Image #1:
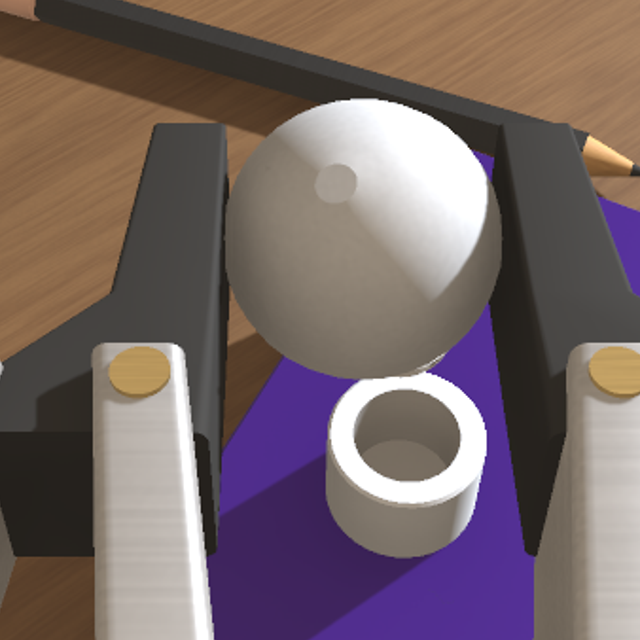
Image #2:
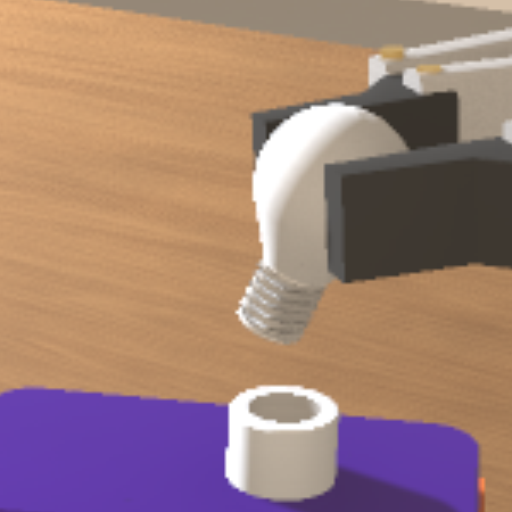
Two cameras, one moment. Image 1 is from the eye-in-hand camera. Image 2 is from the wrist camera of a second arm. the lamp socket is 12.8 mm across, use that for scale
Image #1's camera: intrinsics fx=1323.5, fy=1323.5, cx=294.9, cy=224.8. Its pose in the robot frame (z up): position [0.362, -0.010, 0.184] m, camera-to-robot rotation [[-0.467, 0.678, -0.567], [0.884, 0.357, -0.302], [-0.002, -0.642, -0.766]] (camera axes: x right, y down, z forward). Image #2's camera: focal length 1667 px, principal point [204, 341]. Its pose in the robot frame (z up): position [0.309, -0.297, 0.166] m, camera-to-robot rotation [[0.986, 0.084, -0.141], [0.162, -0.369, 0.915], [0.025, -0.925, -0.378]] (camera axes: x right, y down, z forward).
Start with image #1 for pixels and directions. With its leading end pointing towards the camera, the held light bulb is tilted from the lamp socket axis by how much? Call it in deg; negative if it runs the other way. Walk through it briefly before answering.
Leading end at [403, 328]
30 mm back along its center line: [356, 228]
If it were straight, that would be at [422, 142]
The difference has a component of 77.7 px nearer to the camera
At about 8.05 px/mm, that's 77.7 / 8.05 = 9.7 mm
Its rear end leans asin(9.7 / 30) = 19° that way, so its leading end points further from the camera
Answer: -19
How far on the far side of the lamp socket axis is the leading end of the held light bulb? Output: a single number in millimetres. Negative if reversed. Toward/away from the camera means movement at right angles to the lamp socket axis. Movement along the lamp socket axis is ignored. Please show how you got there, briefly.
Image #1: leading end at [403, 328], lamp socket at [406, 434]
Image #2: leading end at [268, 325], lamp socket at [284, 407]
Let g be the gap along the axis, d the offset away from image #1's camera, and s the offset to the right in image #1
s ≈ -1.8 mm
In image #1 it looks 11.6 mm out along the axis: 0.52 g + 0.85 d + 0.01 s = 11.6
In image #2 it looks 13.6 mm out along the axis: 0.91 g - 0.1 d + 0.4 s = 13.6
Solving: g = 16.2 mm, d = 3.8 mm
Answer: +3.8
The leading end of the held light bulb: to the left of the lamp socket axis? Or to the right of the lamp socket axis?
left
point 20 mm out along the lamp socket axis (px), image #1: [418, 337]
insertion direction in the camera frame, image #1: [0.00, 0.64, 0.77]
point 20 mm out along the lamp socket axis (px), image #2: [289, 299]
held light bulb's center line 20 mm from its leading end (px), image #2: [316, 224]
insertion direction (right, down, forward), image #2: [-0.03, 0.93, 0.38]
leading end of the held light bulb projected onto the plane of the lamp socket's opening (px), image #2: [265, 412]
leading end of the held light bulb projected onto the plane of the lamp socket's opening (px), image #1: [395, 405]
